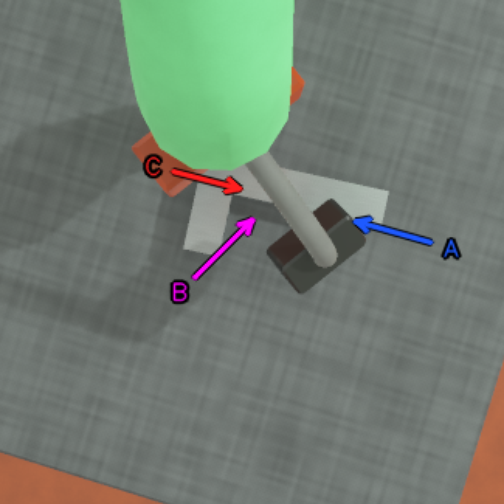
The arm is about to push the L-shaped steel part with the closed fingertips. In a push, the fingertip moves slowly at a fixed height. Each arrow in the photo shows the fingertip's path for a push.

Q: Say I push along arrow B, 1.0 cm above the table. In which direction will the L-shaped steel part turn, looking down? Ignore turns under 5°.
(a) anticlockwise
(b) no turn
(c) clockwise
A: b
